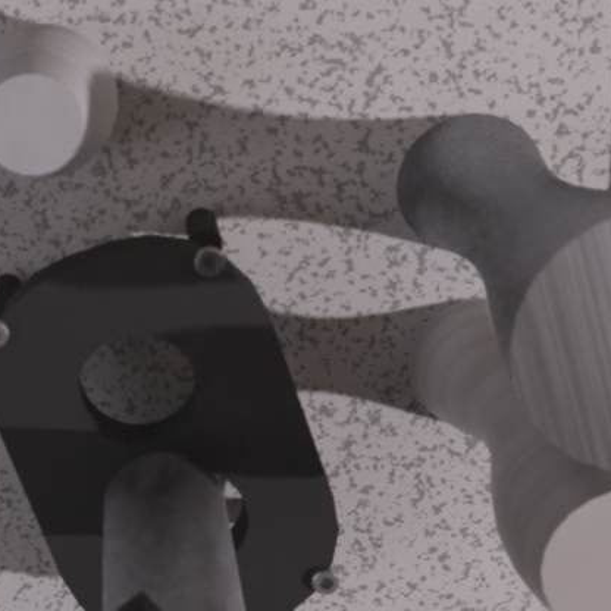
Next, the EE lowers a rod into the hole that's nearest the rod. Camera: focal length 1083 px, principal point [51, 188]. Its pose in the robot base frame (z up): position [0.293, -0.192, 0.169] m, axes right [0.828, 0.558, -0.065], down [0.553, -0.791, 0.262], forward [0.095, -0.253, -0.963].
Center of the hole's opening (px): [189, 521]
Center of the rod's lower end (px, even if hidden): [163, 499]
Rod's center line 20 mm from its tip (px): [170, 581]
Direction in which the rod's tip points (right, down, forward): [0.05, -0.28, 0.96]
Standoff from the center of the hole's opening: 3.7 mm
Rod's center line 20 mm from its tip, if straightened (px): [168, 579]
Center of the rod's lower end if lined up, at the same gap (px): [190, 534]
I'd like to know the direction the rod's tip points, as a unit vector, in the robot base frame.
[-0.02, 0.01, -1.00]
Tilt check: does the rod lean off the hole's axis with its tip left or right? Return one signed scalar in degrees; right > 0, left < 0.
-1
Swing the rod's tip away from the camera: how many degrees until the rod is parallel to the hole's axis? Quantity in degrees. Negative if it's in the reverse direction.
+1
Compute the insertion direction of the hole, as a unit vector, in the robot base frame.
[0.00, 0.00, -1.00]
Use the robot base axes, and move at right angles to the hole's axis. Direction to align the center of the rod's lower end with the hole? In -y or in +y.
-y
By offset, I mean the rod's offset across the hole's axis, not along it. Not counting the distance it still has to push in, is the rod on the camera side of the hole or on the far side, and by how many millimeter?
On the camera side, 6.3 mm.
